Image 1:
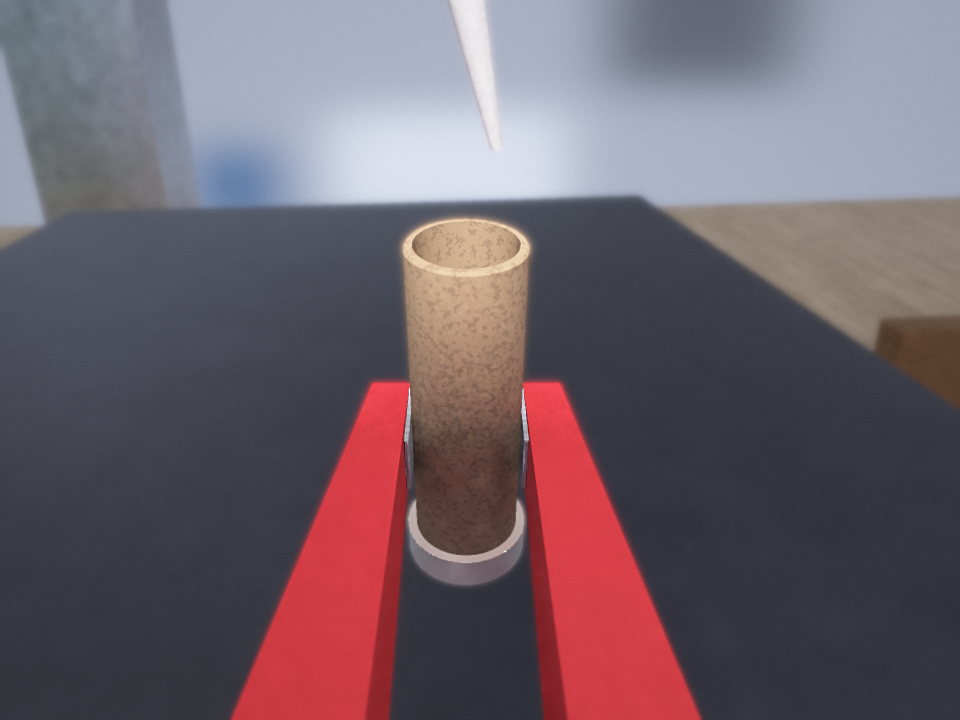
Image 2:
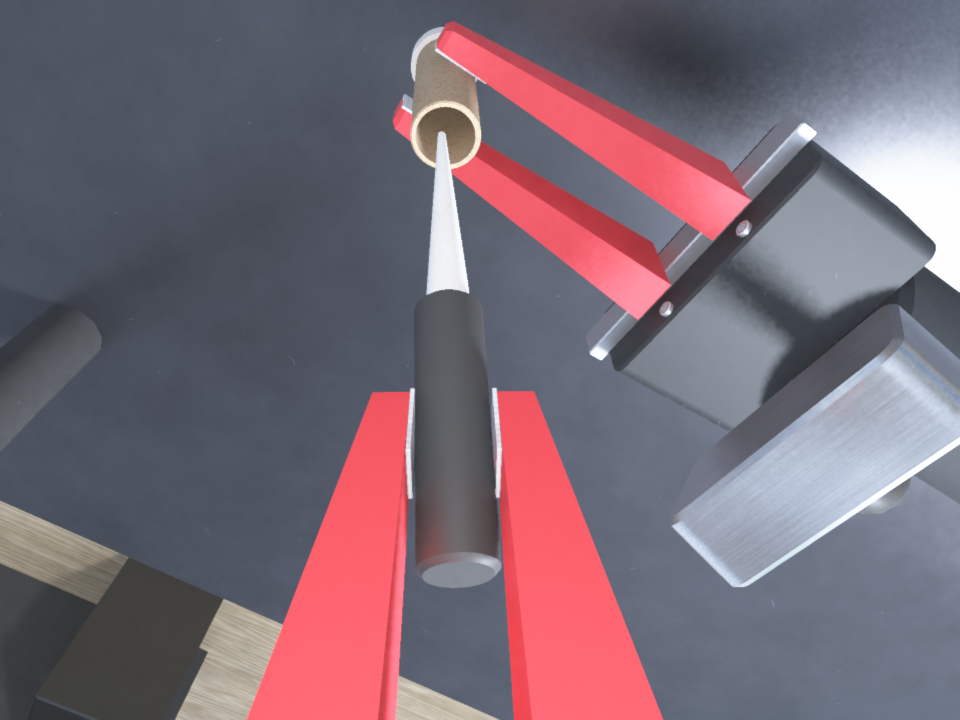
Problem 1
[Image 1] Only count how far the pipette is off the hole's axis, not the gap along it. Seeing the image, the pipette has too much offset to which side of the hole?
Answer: The right
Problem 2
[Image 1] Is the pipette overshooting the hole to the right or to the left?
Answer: right
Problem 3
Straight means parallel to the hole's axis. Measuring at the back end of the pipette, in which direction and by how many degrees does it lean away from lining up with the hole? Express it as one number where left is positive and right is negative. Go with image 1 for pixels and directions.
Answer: +12°
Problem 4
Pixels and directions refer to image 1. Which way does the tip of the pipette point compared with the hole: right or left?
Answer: Right
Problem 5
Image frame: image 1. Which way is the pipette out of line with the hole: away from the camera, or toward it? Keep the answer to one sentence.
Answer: It is out of line away from the camera.
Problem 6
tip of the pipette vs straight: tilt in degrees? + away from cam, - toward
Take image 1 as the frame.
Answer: +10°
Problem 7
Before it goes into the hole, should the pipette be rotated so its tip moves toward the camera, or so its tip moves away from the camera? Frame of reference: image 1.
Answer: It should be rotated so its tip moves toward the camera.
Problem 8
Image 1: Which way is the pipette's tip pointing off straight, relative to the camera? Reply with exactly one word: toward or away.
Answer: away
